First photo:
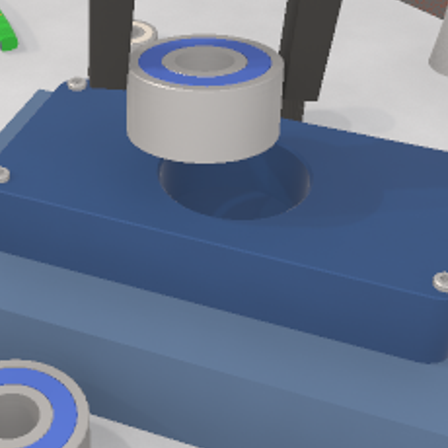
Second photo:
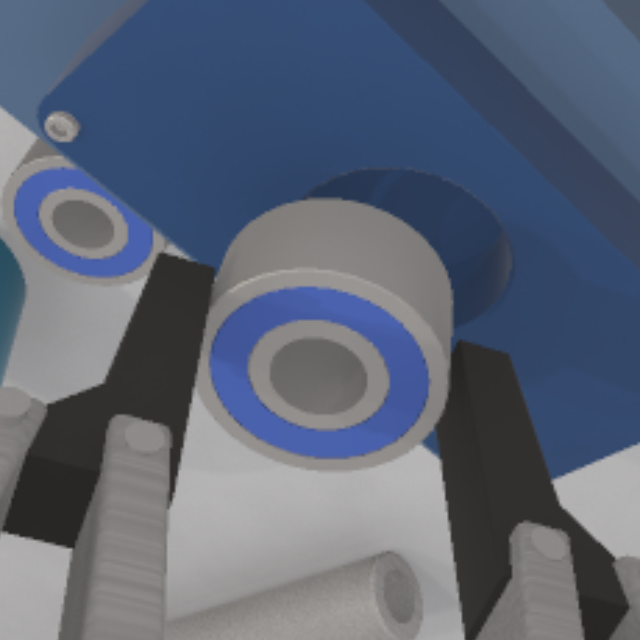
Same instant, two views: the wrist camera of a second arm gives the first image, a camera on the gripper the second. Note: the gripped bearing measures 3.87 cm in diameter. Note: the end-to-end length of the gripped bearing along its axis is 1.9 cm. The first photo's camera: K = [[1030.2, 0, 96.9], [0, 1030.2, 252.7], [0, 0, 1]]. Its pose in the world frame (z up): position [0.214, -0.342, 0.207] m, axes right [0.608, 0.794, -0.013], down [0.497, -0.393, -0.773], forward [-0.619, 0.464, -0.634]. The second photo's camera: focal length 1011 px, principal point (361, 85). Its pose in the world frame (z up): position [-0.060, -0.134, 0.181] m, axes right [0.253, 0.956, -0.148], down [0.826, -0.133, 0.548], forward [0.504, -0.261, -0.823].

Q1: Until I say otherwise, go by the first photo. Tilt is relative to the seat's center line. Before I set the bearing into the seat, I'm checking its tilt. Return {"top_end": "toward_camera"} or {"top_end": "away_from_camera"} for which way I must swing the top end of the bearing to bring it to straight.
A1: {"top_end": "toward_camera"}
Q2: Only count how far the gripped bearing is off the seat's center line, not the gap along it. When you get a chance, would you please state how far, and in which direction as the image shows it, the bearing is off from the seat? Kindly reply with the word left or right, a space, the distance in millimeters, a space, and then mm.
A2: left 9 mm
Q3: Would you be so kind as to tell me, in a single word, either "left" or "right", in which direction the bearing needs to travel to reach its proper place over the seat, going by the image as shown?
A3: right
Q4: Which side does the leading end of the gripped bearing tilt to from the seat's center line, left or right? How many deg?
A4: Right, 1.8 deg
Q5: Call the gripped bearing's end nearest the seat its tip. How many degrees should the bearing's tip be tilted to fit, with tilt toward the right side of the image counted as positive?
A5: -1.8°
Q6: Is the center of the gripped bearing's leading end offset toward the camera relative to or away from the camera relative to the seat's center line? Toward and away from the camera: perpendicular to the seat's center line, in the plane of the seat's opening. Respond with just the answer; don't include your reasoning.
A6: Toward
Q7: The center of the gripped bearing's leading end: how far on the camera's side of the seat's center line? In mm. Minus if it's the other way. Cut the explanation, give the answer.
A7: 2
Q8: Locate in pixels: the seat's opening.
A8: (234, 172)
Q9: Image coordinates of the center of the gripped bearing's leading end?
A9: (202, 129)
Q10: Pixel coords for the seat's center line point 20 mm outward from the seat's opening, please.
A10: (240, 107)
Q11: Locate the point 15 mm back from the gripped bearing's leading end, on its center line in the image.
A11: (204, 74)
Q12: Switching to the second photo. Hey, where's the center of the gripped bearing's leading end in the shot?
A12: (334, 298)
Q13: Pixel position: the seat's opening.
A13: (397, 259)
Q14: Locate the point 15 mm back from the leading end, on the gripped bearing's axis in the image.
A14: (321, 360)
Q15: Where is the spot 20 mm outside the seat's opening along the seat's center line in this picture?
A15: (382, 345)
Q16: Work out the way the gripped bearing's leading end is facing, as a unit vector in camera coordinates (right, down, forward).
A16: [0.11, -0.44, 0.89]
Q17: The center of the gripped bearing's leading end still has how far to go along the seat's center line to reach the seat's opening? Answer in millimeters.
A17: 14 mm
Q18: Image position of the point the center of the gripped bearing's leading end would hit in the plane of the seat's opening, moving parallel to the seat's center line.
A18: (348, 241)
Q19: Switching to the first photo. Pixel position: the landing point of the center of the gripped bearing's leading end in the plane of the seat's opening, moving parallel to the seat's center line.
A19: (199, 174)
